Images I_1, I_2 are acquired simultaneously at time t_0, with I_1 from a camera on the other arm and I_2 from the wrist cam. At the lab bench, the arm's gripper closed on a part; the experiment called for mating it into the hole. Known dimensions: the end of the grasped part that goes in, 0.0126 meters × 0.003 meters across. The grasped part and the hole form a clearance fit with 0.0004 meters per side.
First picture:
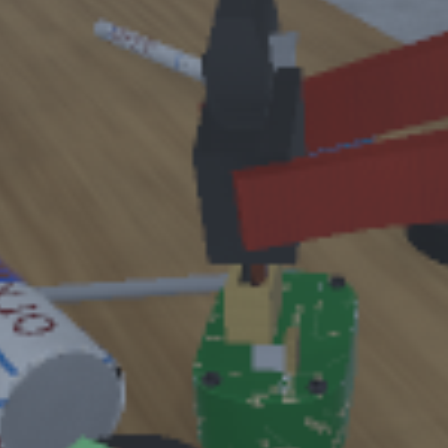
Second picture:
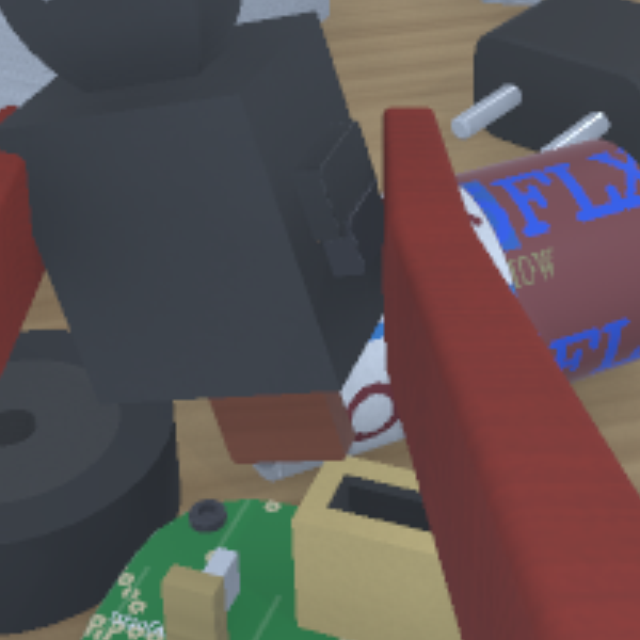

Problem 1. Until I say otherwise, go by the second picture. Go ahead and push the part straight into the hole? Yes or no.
No. Tilt the part's upper end 15° right and 6° to the near side, pivoting on its tip. Shift the part 10.7 mm right. Then guide it straight in.

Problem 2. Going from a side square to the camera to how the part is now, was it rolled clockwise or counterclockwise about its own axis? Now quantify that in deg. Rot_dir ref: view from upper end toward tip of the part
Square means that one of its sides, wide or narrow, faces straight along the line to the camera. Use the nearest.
clockwise, 34°

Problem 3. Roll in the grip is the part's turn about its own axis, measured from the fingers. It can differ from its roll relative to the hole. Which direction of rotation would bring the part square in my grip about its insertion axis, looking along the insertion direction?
Counterclockwise

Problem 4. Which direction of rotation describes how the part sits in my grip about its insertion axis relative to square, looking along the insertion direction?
Clockwise

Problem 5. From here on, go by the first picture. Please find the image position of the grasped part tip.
[263, 263]

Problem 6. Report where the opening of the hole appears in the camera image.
[253, 268]

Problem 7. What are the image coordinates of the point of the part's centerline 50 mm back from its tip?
[244, 74]

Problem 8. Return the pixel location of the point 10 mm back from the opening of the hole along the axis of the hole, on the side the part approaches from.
[251, 230]

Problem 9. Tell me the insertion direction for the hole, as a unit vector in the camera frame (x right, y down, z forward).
[0.10, 0.82, 0.56]

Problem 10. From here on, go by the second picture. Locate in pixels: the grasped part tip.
[294, 452]

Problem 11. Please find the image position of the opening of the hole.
[404, 506]

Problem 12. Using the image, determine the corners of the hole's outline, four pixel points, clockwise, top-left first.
[348, 479], [473, 508], [462, 534], [335, 504]

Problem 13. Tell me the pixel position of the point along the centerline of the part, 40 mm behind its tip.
[163, 87]

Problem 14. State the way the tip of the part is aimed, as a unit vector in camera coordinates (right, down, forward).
[0.28, 0.92, 0.27]

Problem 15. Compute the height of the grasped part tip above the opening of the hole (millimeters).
7.3 mm

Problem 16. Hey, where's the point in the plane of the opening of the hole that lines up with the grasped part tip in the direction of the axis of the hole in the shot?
[297, 511]

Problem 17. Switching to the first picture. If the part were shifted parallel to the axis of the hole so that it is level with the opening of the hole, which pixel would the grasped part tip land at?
[264, 292]
